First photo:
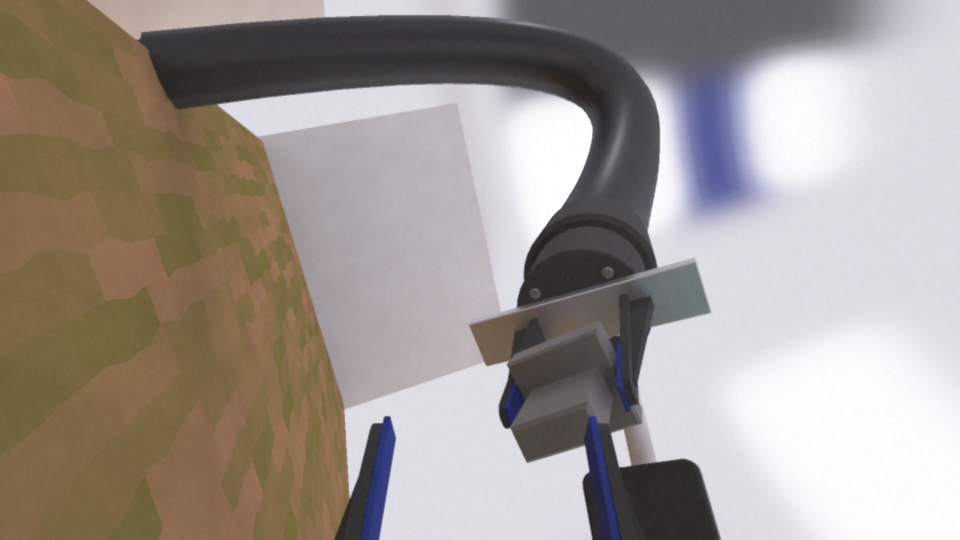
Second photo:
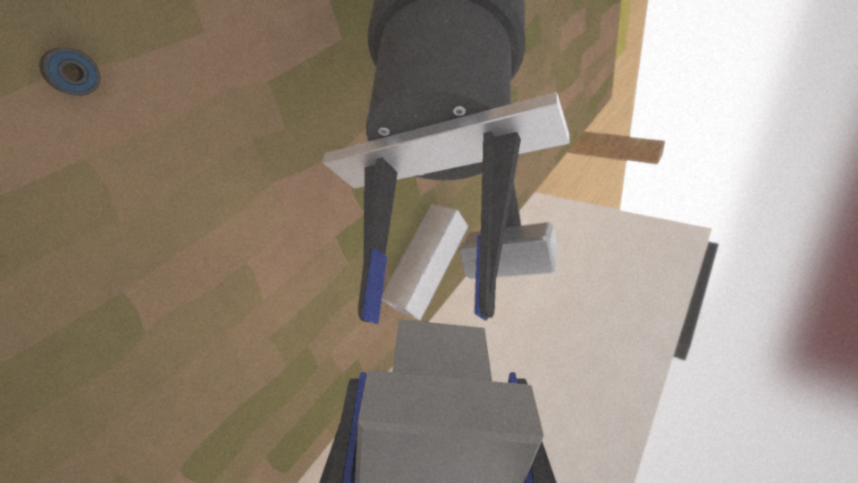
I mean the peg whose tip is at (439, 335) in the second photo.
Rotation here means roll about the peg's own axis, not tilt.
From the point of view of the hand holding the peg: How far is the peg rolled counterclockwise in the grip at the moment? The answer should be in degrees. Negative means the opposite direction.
-8
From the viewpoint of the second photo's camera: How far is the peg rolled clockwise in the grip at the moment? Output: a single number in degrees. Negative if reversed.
8
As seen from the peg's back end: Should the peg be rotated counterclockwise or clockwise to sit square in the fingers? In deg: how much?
counterclockwise, 8°
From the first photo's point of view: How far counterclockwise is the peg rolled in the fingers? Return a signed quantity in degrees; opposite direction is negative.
8
